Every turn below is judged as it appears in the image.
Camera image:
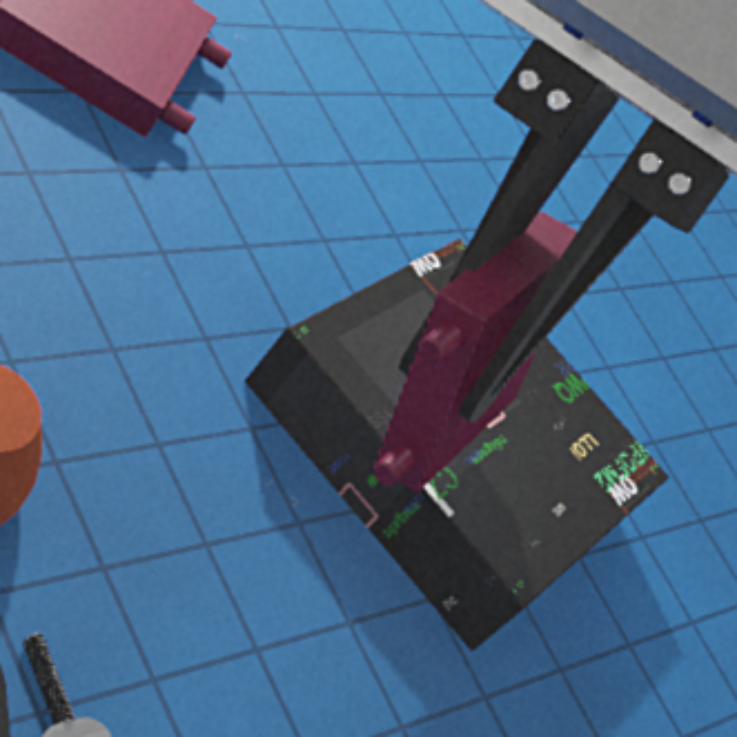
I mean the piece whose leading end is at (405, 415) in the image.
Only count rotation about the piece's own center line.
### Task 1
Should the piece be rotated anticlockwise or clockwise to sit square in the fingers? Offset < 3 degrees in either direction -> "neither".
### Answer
Clockwise
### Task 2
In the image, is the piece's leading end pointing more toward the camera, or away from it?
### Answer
Toward
